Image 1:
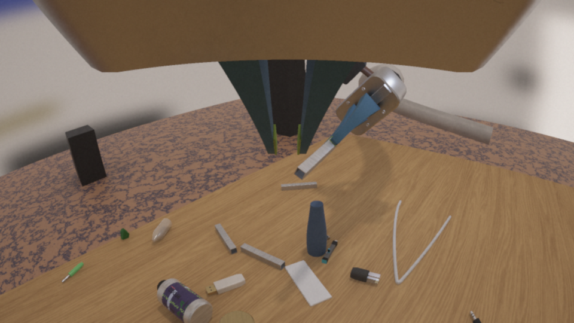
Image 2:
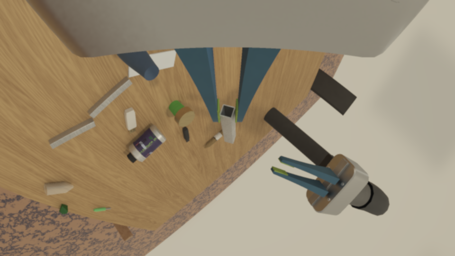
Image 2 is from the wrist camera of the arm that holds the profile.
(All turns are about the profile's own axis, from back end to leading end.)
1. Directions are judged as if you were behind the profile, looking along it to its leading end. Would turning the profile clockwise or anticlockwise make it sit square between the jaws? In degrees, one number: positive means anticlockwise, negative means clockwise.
17

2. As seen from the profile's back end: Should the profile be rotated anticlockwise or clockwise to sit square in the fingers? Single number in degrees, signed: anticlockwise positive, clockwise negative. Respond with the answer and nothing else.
17

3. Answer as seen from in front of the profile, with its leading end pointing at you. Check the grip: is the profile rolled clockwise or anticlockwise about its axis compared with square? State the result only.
Anticlockwise

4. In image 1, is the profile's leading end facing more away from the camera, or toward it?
Toward
